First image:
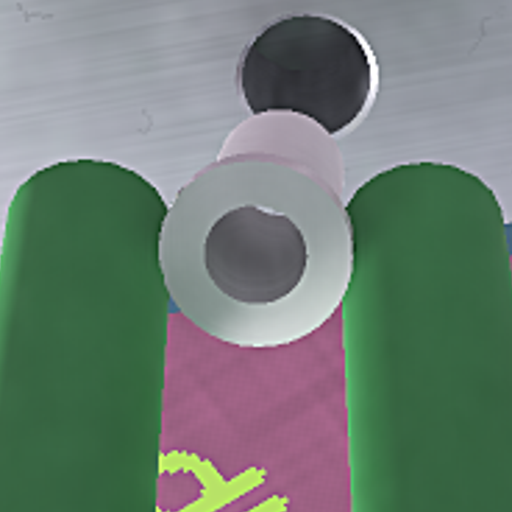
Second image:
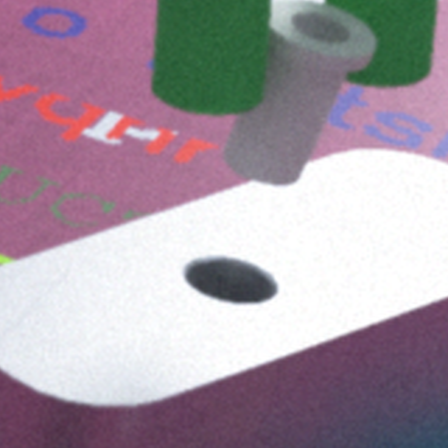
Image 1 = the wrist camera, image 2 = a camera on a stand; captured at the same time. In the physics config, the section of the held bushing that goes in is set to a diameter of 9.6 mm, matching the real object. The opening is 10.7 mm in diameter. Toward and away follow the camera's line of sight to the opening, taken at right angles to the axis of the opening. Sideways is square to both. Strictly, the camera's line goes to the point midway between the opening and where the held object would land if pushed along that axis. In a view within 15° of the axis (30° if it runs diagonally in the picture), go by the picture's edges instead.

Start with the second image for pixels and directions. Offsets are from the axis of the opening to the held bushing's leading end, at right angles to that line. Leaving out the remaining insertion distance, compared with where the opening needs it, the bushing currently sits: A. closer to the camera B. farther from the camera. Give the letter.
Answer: B
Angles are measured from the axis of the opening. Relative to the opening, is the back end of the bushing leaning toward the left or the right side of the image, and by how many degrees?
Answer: Toward the right side, 8 degrees
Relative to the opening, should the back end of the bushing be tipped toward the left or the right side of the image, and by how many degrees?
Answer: Toward the left side, 8 degrees
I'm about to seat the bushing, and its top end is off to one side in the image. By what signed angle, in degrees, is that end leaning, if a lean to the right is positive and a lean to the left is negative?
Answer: 8°
